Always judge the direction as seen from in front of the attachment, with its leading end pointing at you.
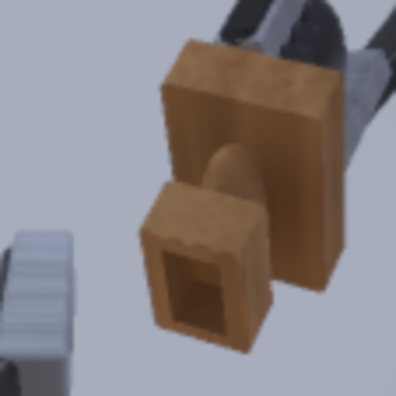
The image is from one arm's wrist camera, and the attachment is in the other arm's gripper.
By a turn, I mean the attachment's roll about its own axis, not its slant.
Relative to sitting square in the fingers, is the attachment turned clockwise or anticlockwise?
Clockwise

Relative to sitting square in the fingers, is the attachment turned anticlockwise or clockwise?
Clockwise
